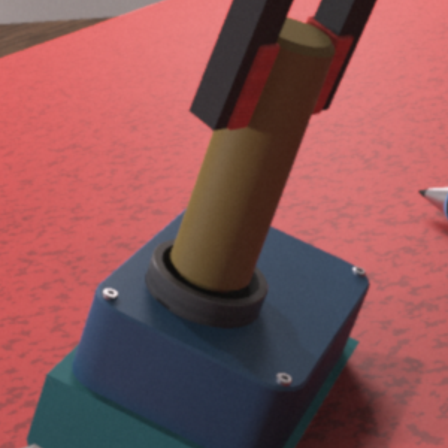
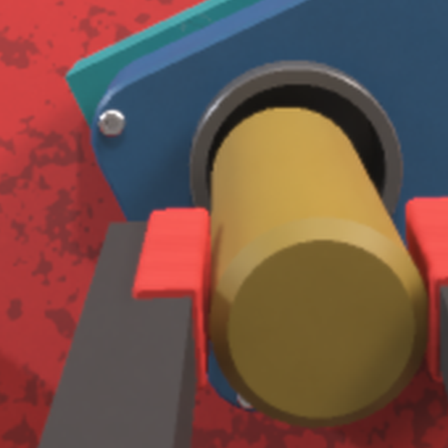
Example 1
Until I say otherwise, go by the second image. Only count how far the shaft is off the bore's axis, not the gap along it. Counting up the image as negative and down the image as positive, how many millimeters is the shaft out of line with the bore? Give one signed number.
+0.7 mm
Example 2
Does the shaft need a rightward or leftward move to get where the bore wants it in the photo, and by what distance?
Rightward, 1.7 mm
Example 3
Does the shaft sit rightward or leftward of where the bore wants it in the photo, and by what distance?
Leftward, 1.7 mm
